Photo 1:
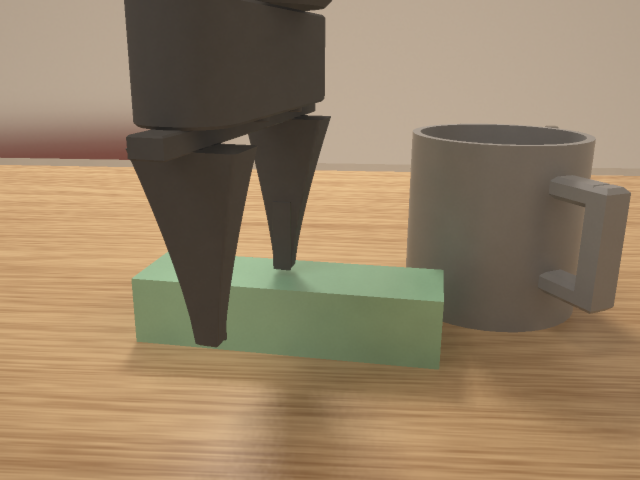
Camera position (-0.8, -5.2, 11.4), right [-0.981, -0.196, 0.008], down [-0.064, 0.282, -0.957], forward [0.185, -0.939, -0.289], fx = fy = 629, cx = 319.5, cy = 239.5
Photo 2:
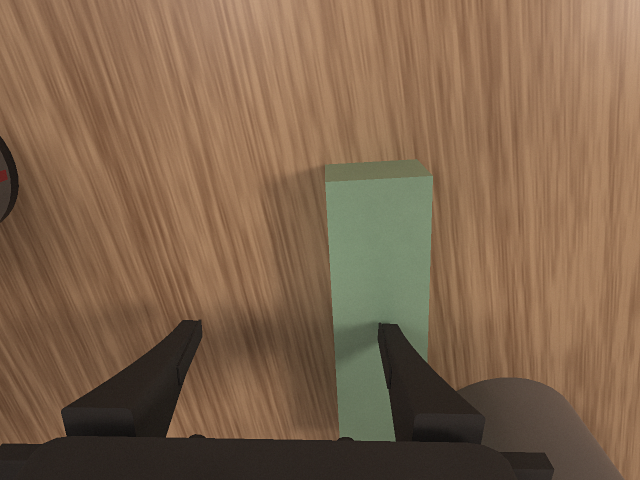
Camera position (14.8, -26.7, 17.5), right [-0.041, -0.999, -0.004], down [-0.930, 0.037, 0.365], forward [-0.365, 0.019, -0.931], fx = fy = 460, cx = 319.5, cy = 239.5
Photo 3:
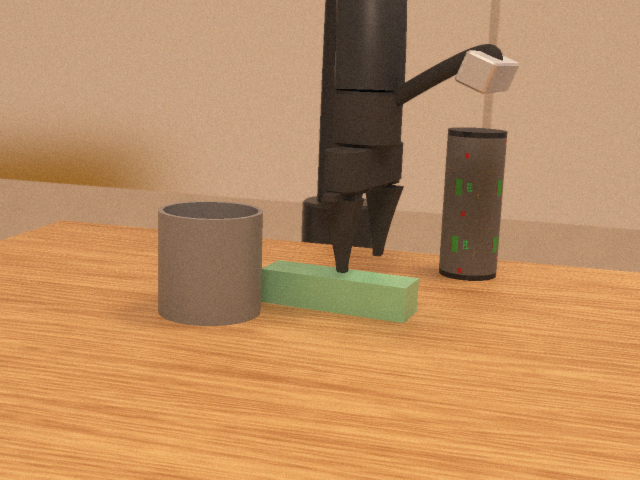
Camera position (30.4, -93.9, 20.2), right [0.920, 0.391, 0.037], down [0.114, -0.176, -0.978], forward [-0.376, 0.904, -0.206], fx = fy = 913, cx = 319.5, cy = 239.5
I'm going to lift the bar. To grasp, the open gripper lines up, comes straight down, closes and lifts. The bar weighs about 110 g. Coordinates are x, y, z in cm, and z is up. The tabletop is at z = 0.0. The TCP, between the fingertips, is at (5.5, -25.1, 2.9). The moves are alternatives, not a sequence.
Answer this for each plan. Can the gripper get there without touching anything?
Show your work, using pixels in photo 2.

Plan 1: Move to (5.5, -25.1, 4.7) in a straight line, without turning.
Path of the gripper's tip: (290, 329) to (286, 358)
Height above the table: 2.9 cm to 4.7 cm
Nothing is in the way.
Answer: Yes.

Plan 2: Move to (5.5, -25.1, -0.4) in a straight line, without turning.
Path of the gripper's tip: (290, 329) to (295, 288)
Height above the table: 2.9 cm to -0.4 cm
After 0.3 cm, a finger hits the bar at (377, 335).
Answer: No.
